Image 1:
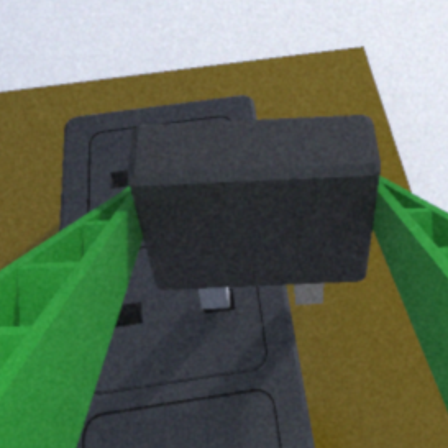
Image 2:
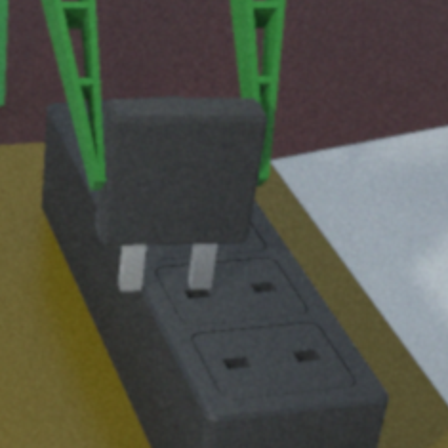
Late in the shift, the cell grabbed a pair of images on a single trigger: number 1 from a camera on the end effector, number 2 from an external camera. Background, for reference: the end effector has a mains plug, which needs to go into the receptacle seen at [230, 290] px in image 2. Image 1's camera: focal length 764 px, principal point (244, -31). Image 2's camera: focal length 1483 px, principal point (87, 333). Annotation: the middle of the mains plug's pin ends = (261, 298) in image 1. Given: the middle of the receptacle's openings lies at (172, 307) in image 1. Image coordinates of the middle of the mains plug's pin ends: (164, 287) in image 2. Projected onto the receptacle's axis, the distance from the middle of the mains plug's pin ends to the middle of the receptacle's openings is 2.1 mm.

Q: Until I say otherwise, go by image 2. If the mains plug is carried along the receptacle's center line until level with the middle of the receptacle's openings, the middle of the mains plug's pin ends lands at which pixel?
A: (164, 292)
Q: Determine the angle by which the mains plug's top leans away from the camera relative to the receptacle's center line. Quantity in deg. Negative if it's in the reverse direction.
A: -1
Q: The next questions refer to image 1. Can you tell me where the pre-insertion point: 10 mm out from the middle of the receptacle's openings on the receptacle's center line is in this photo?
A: (168, 289)
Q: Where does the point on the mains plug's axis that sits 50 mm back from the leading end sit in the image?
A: (255, 180)
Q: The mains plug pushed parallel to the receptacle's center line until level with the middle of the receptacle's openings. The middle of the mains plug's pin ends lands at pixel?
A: (262, 302)
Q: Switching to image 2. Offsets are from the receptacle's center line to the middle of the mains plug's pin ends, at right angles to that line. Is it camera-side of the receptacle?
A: Yes.
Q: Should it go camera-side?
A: No.
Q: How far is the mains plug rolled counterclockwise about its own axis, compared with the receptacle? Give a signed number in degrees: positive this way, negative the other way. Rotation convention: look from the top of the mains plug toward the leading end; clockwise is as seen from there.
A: -6
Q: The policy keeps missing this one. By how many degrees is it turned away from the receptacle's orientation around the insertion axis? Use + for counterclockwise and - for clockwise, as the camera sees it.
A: -6°
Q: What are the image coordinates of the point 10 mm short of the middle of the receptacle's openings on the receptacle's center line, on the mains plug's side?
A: (234, 263)
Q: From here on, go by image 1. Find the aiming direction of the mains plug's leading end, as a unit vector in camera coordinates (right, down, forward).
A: [0.04, 0.74, 0.67]
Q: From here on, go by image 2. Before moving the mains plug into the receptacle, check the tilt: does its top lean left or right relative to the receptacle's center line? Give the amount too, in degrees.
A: 0°
